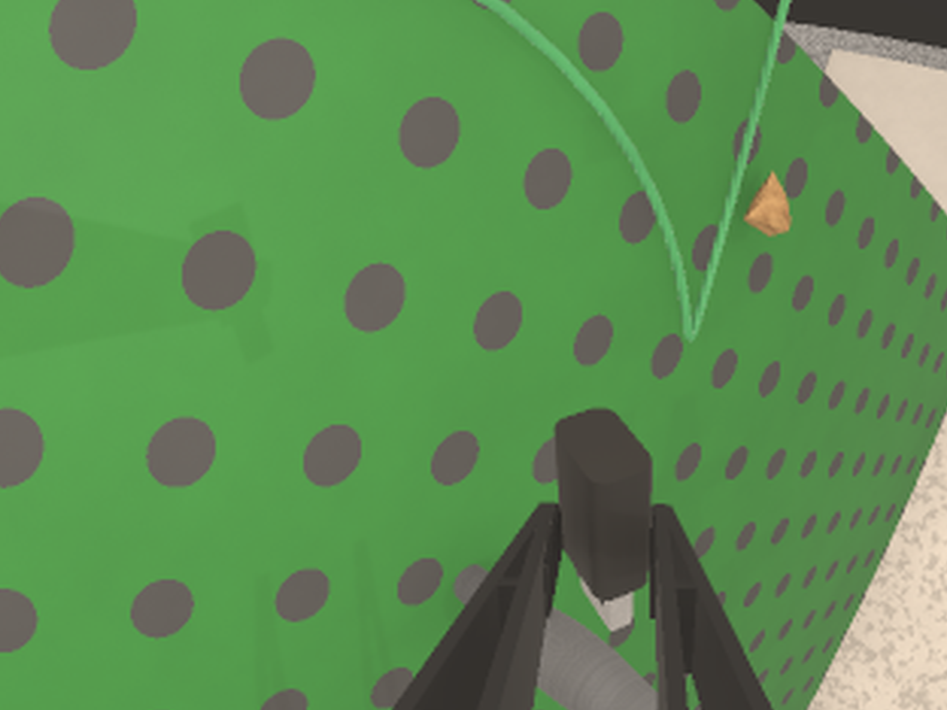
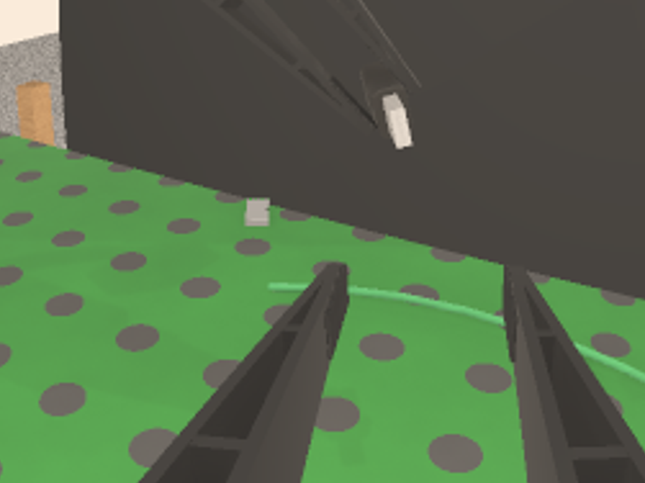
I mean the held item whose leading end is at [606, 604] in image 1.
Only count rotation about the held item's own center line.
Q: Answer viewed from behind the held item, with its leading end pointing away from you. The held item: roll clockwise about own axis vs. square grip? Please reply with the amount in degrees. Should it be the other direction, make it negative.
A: -29

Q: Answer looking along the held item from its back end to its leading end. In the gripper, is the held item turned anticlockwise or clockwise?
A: Anticlockwise

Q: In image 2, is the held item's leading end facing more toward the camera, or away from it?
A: Toward

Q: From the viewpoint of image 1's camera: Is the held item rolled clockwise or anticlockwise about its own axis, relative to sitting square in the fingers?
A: Anticlockwise

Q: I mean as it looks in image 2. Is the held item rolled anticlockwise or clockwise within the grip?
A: Clockwise
